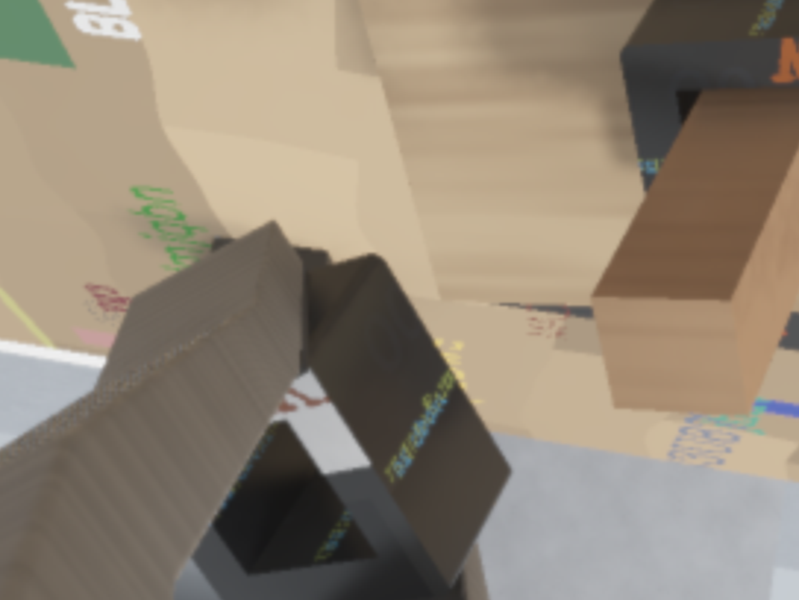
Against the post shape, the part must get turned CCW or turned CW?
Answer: CW
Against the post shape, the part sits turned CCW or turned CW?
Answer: CCW
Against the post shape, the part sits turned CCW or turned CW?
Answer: CCW
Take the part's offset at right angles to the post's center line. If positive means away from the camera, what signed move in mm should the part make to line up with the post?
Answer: -21.1 mm
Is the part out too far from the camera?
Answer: Yes
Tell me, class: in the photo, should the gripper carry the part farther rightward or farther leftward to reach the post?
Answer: It should carry it farther rightward.
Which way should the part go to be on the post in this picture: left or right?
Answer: right
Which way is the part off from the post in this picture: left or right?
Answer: left
